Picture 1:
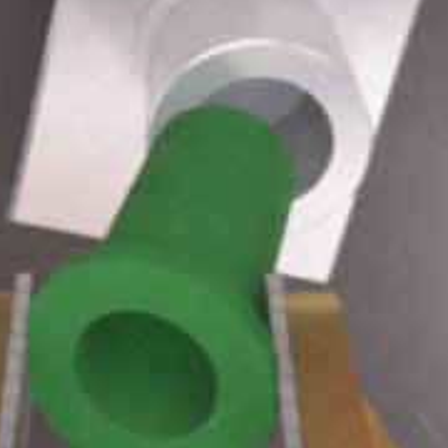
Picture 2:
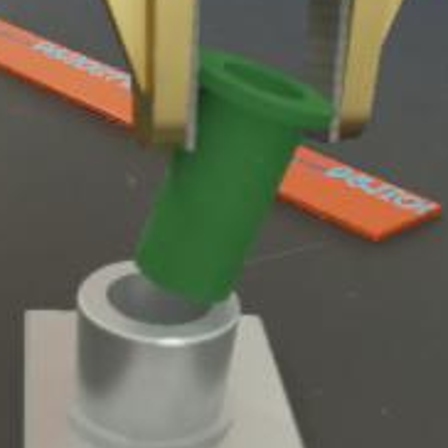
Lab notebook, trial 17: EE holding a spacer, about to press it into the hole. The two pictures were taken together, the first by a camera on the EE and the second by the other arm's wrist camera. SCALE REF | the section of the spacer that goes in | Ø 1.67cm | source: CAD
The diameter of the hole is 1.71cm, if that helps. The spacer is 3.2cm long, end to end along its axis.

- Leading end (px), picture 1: [222, 172]
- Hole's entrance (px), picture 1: [259, 144]
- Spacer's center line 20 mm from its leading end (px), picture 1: [178, 287]
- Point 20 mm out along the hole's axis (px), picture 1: [280, 258]
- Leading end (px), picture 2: [182, 275]
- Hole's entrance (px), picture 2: [159, 297]
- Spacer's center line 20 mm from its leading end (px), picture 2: [232, 157]
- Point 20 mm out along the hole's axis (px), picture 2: [173, 177]
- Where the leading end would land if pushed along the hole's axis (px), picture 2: [180, 288]
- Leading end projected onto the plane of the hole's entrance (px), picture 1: [220, 160]

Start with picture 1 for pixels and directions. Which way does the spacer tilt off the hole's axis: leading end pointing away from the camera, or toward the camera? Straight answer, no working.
Away

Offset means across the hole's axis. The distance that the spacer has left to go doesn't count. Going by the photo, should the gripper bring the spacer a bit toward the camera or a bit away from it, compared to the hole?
A bit toward the camera, 1.3 mm.

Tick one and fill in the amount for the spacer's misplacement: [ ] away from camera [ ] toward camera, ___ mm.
Away from camera, 1.3 mm

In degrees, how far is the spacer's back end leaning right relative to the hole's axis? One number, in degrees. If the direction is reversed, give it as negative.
-16
